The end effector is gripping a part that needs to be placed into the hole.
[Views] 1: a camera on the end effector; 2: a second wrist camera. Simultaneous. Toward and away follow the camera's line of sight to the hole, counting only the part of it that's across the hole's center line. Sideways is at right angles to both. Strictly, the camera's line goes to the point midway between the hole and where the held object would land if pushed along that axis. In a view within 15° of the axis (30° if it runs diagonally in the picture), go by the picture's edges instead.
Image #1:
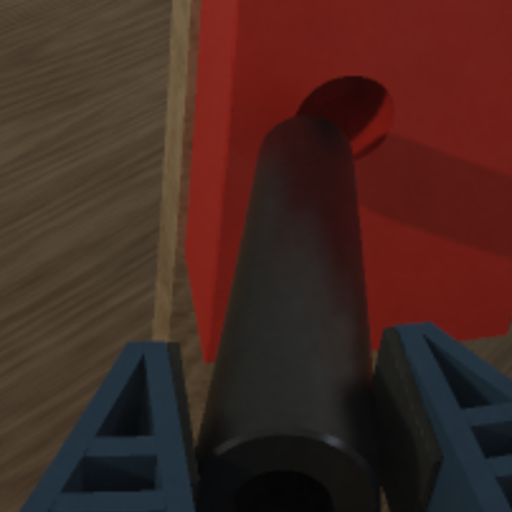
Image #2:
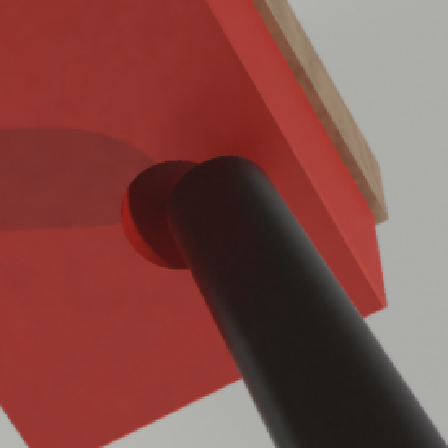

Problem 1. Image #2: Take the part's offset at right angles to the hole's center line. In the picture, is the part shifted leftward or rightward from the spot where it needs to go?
It's shifted rightward.
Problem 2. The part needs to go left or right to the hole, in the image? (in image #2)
Left
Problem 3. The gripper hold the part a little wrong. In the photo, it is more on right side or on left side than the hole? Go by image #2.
Right side
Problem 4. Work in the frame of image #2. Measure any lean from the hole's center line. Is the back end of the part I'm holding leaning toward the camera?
No.
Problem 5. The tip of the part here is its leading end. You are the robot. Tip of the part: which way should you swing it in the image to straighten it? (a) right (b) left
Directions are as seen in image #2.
a
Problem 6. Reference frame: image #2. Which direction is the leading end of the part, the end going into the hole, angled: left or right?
left
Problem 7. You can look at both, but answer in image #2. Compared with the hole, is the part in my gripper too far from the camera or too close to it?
It's too close to the camera.
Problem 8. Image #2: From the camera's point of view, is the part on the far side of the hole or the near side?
The near side
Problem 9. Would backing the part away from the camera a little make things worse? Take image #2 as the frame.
No
